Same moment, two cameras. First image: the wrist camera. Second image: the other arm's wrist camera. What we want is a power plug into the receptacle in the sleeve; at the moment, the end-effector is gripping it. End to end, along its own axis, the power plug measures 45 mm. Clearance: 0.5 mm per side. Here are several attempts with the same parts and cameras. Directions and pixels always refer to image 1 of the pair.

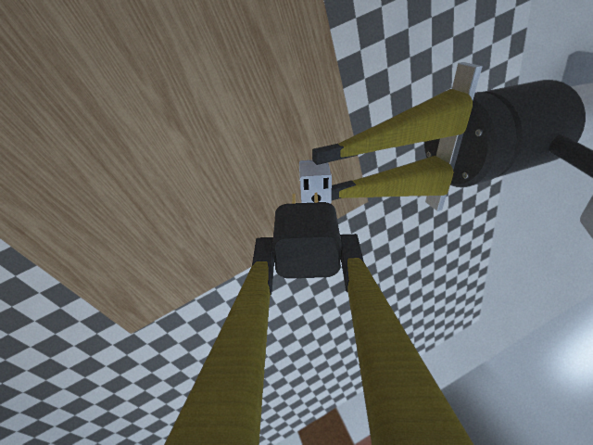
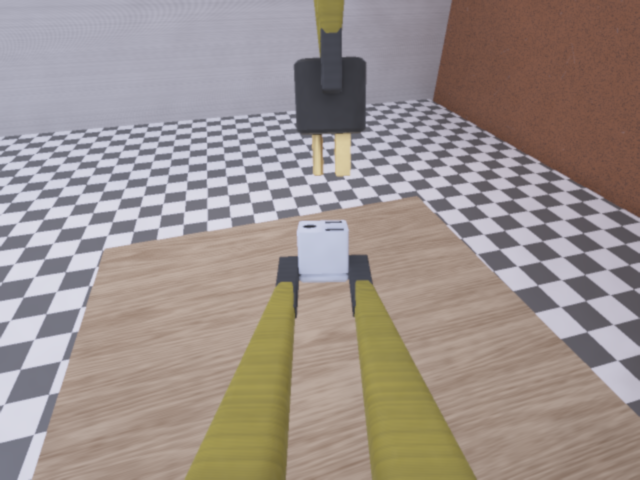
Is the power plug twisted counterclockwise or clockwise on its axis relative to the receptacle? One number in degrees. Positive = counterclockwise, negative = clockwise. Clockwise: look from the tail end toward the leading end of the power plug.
0
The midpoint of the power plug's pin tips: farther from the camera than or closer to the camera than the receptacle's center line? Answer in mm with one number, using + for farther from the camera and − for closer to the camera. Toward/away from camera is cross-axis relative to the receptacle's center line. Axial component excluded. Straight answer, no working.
-5.1
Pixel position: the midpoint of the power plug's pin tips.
(305, 204)
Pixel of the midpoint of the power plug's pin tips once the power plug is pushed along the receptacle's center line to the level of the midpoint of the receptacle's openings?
(303, 185)
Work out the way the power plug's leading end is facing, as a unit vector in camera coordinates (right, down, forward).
[0.00, -0.61, 0.79]

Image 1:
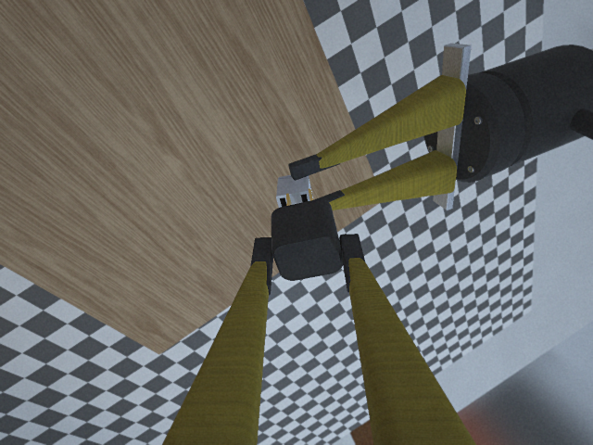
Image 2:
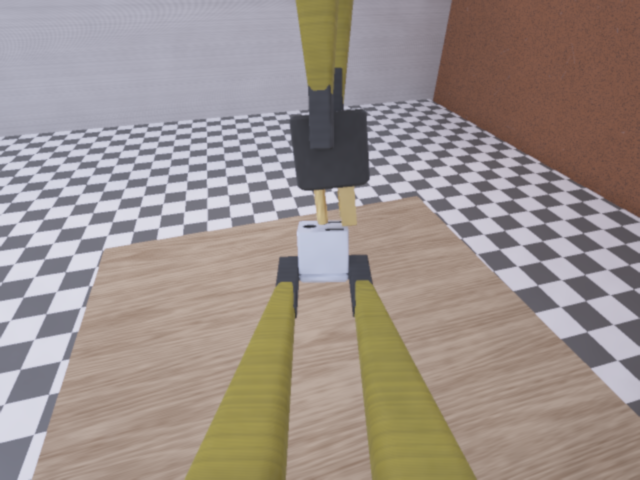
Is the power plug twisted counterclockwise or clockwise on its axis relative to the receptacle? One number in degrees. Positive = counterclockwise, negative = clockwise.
+1
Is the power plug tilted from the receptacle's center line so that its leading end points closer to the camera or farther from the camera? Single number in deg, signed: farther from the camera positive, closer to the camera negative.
-4
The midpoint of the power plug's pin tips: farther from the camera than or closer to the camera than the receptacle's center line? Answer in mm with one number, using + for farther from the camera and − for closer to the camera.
-6.7
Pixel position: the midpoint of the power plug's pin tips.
(301, 201)
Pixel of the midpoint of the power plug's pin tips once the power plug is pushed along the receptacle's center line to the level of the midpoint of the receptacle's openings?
(301, 199)
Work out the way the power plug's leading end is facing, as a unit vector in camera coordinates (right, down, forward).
[-0.07, -0.66, 0.75]

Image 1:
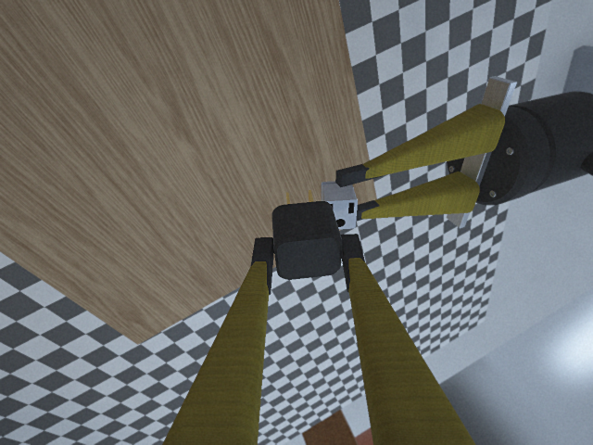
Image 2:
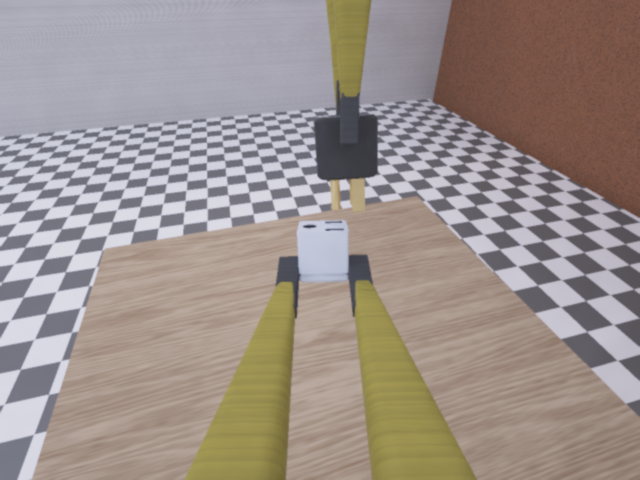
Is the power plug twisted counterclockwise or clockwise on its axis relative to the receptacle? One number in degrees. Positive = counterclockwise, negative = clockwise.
0
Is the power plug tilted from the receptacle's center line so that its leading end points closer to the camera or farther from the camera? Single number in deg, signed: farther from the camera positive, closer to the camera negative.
-3
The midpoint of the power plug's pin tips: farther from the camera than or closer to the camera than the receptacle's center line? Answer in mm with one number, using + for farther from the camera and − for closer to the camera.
-16.0
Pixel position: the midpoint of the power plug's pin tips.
(299, 202)
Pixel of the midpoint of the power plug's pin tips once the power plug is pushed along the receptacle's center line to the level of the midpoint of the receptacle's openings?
(298, 200)
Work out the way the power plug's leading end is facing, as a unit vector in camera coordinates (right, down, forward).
[-0.10, -0.65, 0.76]

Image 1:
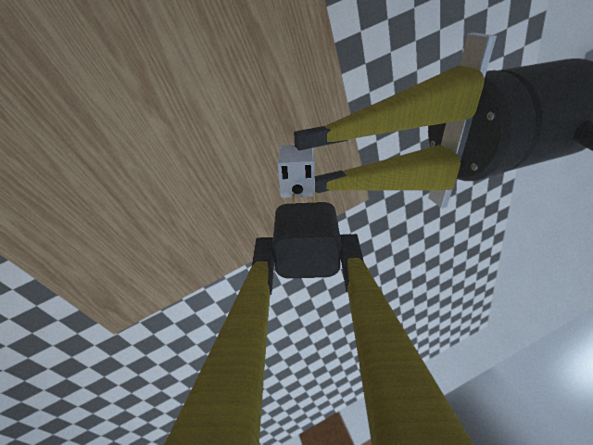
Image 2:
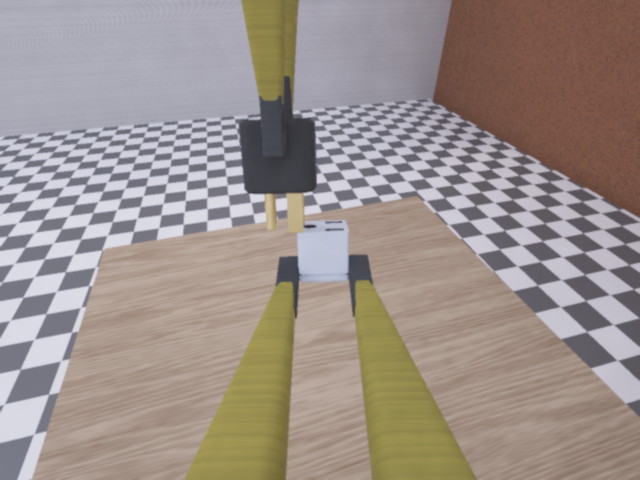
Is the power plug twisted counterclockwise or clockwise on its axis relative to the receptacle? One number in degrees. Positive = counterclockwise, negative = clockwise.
0
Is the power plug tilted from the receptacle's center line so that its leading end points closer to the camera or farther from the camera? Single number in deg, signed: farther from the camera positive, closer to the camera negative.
0
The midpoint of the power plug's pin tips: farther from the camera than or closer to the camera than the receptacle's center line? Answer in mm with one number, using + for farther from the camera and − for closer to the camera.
+16.3
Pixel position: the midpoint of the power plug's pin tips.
(305, 204)
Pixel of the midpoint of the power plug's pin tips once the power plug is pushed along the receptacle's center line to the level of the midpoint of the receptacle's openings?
(305, 204)
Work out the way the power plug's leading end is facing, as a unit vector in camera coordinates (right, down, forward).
[0.00, -0.61, 0.79]

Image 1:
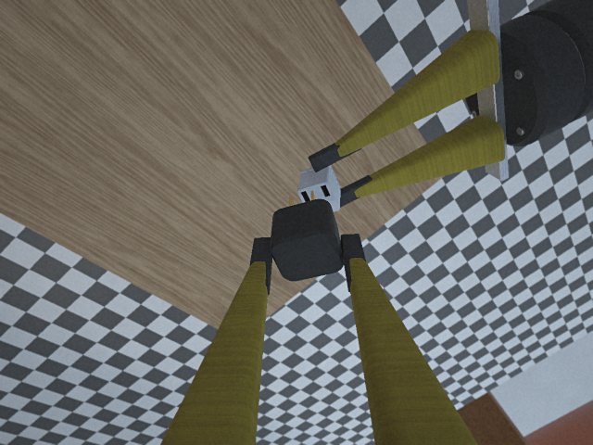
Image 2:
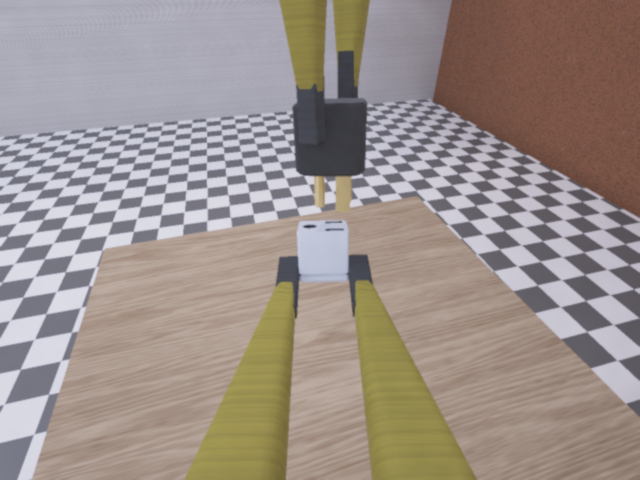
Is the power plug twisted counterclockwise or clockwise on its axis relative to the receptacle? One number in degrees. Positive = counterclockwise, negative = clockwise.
-7
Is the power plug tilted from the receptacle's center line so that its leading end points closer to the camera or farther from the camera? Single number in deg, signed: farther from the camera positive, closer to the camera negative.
+4
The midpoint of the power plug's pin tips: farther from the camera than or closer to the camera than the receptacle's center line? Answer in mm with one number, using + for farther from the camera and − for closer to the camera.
-1.3
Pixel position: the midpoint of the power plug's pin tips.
(305, 204)
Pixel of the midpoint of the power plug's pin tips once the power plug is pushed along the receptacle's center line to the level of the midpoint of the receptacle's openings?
(306, 197)
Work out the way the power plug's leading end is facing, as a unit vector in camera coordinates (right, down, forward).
[0.00, -0.61, 0.79]
